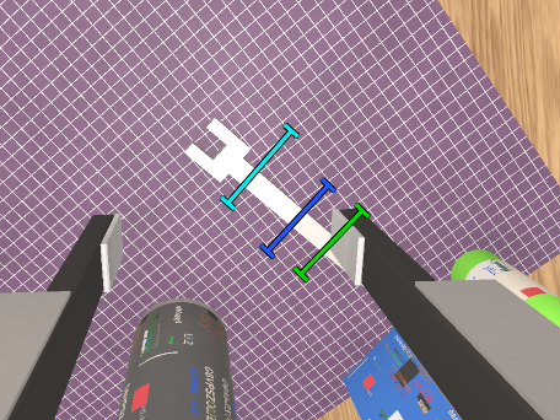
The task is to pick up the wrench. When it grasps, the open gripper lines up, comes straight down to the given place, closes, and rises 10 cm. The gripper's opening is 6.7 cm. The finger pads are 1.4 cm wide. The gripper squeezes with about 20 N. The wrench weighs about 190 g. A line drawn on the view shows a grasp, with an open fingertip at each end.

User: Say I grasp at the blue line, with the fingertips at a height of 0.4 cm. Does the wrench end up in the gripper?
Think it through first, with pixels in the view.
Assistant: Open fingertips: (267, 251) and (328, 185)
Way in: clear.
The fingers overlap it by 0.4 cm from their tips.
Width at the pads: 1.4 cm
Once gripped, the pads press on it head-on.
Weight: about 190 g
Center of mass: (281, 203), 1.7 cm horizontally from the middle of where it's gripped
The pads can hold that.
Answer: Yes.
